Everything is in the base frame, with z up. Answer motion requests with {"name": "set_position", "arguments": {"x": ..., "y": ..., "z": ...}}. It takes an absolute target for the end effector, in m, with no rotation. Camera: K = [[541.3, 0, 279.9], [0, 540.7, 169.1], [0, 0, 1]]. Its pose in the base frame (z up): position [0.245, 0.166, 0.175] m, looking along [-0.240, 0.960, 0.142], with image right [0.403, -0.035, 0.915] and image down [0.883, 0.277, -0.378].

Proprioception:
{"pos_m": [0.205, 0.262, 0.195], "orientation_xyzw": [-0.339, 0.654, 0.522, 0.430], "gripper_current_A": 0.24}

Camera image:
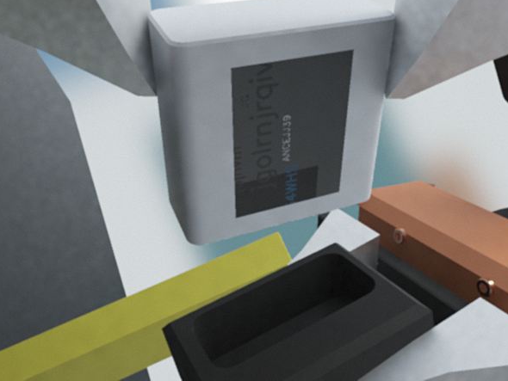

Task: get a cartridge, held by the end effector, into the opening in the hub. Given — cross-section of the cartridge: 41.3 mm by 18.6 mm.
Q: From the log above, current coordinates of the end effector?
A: [0.205, 0.262, 0.195]
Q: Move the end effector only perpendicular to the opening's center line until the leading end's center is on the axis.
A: {"name": "set_position", "arguments": {"x": 0.201, "y": 0.267, "z": 0.193}}
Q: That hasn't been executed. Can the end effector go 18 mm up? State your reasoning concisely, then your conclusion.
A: Now at [0.205, 0.262, 0.195]
Move by [0.000, 0.000, 0.018]
x: 0.205 + 0.000 = 0.205
y: 0.262 + 0.000 = 0.262
z: 0.195 + 0.018 = 0.213
Answer: {"name": "set_position", "arguments": {"x": 0.205, "y": 0.262, "z": 0.213}}
